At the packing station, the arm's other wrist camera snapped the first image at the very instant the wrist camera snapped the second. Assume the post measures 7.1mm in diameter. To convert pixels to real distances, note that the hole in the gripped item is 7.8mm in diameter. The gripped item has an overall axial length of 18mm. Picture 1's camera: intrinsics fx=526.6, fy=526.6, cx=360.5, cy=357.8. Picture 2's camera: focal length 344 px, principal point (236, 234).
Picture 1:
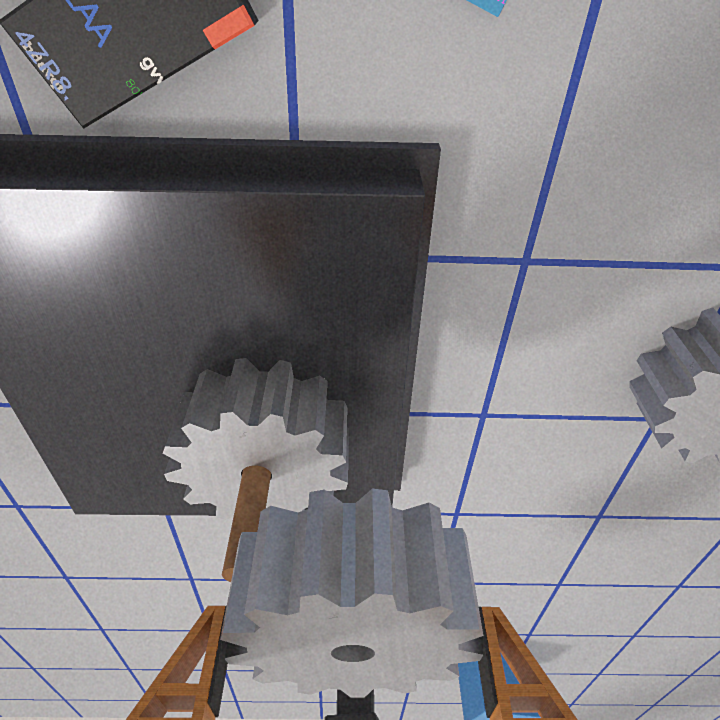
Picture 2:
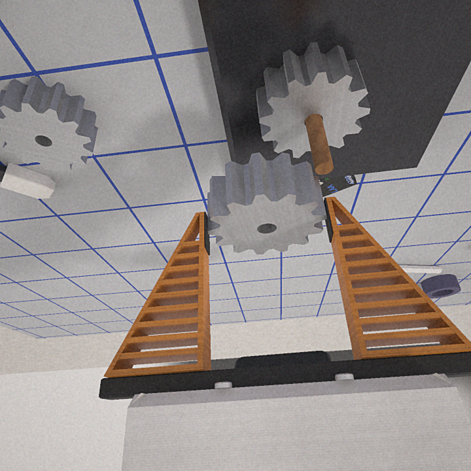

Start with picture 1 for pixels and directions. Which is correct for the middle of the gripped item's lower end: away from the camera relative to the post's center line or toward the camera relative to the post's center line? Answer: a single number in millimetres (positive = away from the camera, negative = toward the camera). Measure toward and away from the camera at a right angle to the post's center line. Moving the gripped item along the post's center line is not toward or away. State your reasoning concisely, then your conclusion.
Picture 1: leading end at (353, 555), post at (238, 575)
Picture 2: leading end at (262, 190), post at (324, 168)
Let g be the gap along the axis, d the offset away from picture 1's camera, and s the offset to the right in picture 1
s ≈ 23.4 mm
In picture 1 it looks -6.1 mm out along the axis: 0.9 g + 0.44 d - 0.05 s = -6.1
In picture 2 it looks 2.2 mm out along the axis: 0.79 g - 0.58 d - 0.2 s = 2.2
Solving: g = 0.2 mm, d = -11.6 mm
Final answer: -11.6
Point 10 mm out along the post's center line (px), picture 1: (229, 624)
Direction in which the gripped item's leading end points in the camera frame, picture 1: [0.00, -0.65, 0.76]
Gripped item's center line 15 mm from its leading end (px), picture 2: (266, 221)
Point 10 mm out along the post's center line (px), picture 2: (329, 189)
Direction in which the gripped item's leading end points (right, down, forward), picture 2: [-0.05, -0.87, 0.49]
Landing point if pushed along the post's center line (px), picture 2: (262, 190)
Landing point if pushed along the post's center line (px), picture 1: (353, 554)
